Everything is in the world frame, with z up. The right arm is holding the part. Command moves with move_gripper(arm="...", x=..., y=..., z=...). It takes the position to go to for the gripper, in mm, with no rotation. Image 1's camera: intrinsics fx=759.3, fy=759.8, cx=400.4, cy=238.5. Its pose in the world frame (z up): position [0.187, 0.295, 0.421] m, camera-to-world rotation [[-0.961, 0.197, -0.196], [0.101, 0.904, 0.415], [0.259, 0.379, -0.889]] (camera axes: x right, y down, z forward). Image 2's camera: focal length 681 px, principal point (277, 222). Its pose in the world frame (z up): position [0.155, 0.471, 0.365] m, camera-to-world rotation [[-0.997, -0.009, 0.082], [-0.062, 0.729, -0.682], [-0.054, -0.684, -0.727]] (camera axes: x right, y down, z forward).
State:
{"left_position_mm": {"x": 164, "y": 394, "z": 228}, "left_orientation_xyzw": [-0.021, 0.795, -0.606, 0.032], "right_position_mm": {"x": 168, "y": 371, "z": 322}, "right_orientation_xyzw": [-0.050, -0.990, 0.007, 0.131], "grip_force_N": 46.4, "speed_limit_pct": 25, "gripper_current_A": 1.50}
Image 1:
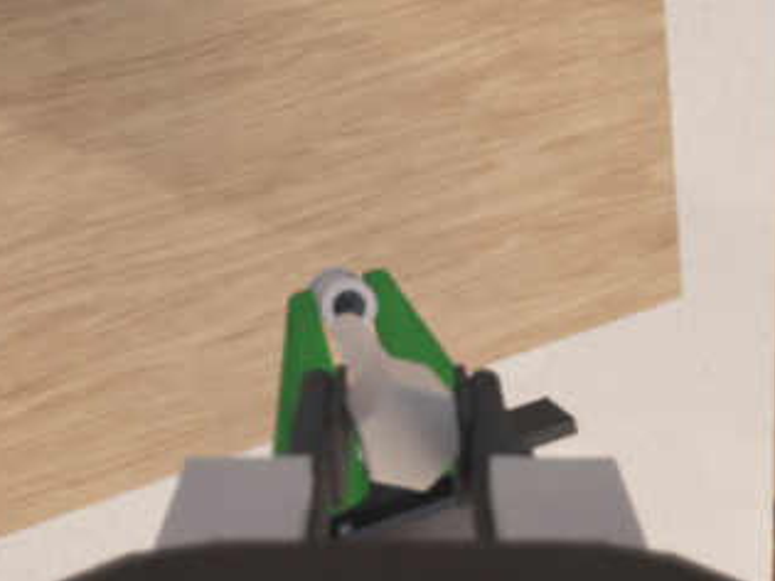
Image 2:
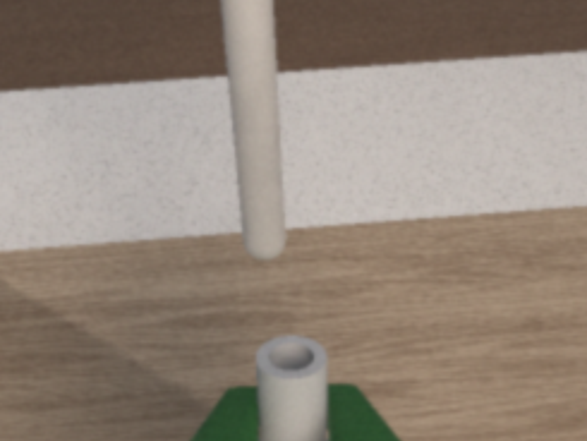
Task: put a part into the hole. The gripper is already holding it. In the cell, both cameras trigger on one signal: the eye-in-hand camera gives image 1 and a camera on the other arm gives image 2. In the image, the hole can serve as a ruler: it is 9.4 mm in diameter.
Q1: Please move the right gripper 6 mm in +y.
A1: move_gripper(arm="right", x=168, y=377, z=322)
